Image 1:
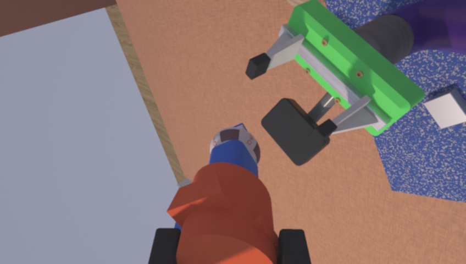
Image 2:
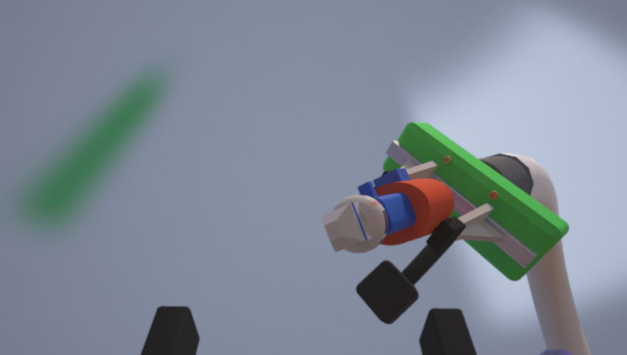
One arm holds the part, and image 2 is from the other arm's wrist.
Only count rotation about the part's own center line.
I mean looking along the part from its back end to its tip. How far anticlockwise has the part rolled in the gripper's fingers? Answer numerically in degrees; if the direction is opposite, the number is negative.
29
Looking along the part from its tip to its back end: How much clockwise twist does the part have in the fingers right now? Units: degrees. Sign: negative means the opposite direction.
29
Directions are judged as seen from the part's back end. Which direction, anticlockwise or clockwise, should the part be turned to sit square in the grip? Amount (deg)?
29° clockwise
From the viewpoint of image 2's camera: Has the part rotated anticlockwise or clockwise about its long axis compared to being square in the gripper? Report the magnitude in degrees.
29° clockwise
